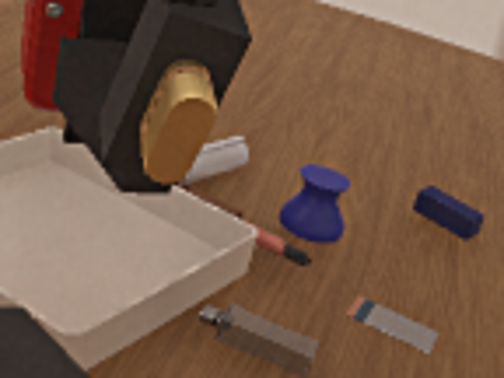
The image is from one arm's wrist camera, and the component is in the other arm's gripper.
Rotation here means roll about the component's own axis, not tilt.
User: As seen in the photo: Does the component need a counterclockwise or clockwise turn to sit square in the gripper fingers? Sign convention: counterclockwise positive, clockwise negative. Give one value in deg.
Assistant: +11.1
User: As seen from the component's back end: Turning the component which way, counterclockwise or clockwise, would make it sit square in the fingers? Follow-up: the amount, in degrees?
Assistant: Clockwise, 11.1°
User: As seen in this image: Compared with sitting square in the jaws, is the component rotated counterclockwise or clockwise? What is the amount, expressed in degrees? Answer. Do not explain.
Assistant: Clockwise, 11.1°
